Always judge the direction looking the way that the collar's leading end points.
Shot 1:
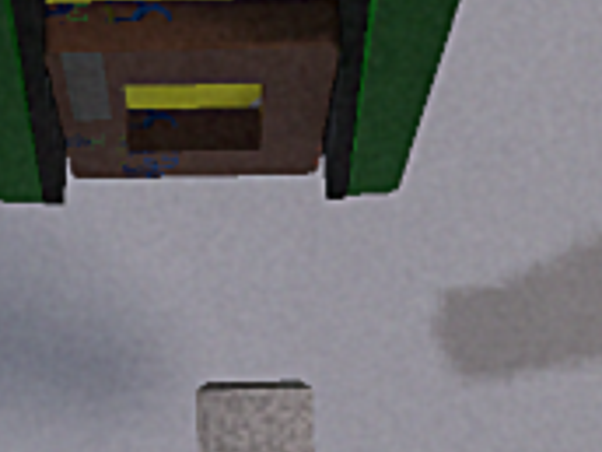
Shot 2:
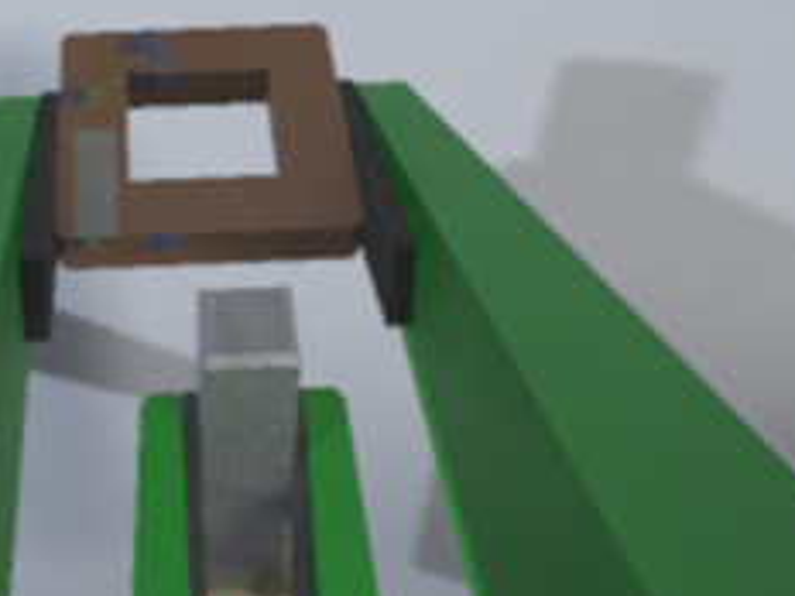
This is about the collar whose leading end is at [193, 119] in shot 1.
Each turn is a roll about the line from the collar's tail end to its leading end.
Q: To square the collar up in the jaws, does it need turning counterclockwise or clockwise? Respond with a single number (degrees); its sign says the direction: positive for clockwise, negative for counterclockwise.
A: 0
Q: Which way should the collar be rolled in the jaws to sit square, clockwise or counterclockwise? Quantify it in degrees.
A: 0°
